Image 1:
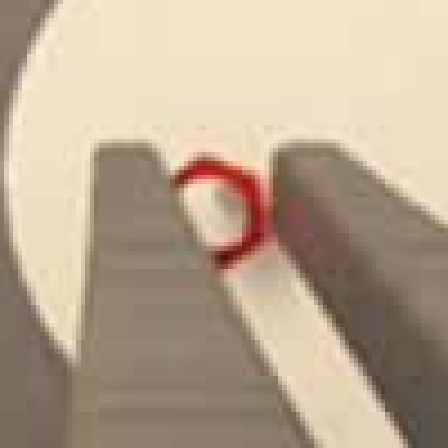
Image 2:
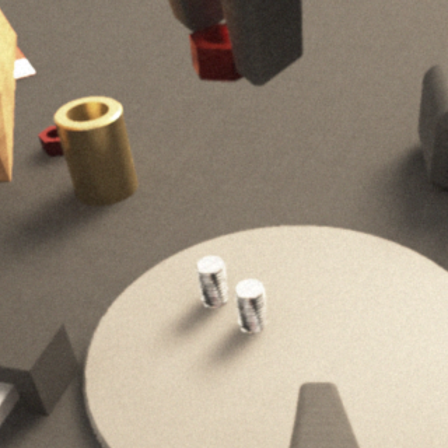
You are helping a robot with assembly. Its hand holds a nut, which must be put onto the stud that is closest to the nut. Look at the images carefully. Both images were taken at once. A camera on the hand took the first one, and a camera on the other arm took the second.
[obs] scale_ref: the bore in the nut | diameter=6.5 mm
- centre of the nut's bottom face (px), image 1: (212, 211)
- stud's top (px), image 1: (238, 193)
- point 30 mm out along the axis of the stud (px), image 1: (230, 208)
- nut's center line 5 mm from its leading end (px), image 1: (209, 214)
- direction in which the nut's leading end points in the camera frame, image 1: [0.25, 0.04, 0.97]
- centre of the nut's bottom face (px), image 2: (226, 68)
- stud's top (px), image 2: (249, 288)
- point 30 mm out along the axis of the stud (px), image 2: (235, 151)
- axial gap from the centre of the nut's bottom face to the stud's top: 43.6 mm
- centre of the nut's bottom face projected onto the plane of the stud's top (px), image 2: (248, 284)
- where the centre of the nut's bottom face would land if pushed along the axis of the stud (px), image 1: (229, 188)

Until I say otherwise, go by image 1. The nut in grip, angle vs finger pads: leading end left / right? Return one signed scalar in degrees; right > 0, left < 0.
+14.2

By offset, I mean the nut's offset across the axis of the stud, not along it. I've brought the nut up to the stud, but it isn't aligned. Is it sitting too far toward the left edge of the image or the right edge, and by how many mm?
The left edge, 1.1 mm

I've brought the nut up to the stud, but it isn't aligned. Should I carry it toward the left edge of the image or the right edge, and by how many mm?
The right edge, 1.1 mm
